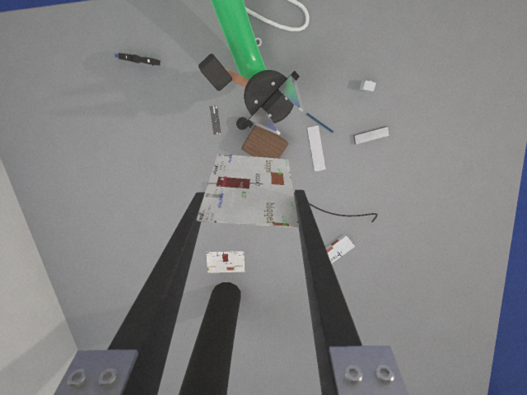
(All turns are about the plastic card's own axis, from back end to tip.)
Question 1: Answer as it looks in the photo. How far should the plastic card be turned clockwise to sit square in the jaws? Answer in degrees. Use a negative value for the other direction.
-7

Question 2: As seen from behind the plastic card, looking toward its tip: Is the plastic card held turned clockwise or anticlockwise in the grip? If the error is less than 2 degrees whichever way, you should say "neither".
clockwise

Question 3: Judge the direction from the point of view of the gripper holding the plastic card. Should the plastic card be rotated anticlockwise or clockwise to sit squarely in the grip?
anticlockwise
